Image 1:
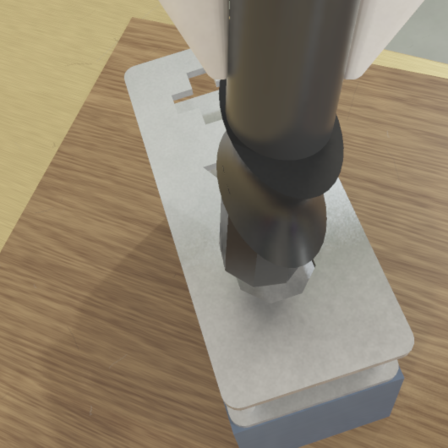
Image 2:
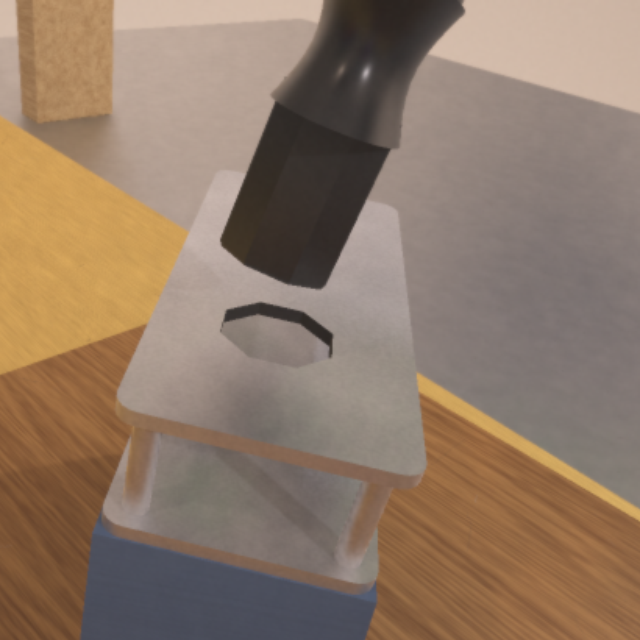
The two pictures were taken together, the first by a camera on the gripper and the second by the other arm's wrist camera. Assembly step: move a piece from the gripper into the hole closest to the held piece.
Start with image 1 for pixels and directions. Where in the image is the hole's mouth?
x=272, y=263
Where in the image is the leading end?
x=260, y=254
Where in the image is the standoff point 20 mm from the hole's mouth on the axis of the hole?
x=271, y=230
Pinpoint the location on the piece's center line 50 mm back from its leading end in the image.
x=281, y=91
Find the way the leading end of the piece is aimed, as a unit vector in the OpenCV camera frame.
[0.00, 0.66, 0.75]
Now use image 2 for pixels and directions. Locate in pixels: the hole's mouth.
x=277, y=333
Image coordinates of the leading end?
x=273, y=262
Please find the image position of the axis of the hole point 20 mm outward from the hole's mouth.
x=303, y=234
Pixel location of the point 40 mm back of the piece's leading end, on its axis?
x=380, y=20
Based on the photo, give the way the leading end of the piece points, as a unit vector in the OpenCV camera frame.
[-0.35, 0.83, 0.43]
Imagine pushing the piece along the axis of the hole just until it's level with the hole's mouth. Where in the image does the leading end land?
x=255, y=336
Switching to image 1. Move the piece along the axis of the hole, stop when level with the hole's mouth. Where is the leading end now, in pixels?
x=262, y=277
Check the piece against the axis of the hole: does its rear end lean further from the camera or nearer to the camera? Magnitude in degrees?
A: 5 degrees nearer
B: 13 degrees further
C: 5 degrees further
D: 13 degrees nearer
B
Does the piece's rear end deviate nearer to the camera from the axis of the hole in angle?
no
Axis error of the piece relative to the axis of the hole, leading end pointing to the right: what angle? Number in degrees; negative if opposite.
-7
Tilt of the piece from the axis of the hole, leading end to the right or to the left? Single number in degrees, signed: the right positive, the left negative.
-7
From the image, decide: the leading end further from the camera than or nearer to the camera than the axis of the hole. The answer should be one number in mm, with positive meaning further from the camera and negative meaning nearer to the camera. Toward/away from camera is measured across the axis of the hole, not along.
-4.0
